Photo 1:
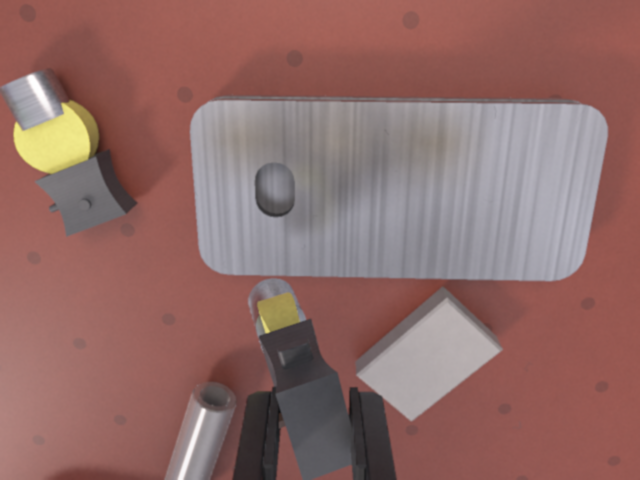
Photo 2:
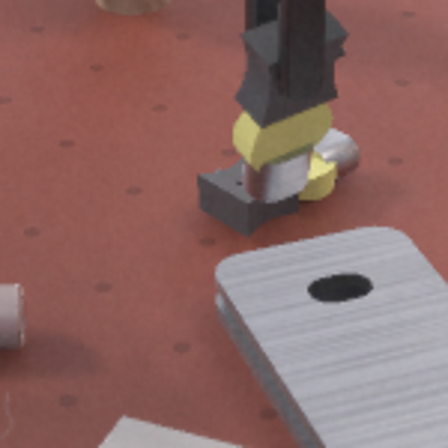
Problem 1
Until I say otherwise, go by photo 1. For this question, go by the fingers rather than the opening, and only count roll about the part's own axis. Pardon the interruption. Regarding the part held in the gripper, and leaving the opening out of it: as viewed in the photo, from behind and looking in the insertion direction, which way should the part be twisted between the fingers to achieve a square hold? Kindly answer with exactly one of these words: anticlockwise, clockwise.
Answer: clockwise

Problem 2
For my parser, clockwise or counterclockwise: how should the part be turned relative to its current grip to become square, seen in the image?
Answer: clockwise

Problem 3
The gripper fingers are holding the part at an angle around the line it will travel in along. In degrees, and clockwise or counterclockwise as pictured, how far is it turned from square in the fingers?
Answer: 13 degrees, counterclockwise

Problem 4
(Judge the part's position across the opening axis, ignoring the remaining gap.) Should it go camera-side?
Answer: Yes.

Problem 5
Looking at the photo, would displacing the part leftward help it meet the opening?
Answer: Yes

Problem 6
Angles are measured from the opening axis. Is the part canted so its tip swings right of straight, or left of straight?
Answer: Left

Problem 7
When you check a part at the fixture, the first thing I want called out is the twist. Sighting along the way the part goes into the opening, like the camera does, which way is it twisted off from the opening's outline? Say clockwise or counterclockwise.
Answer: counterclockwise
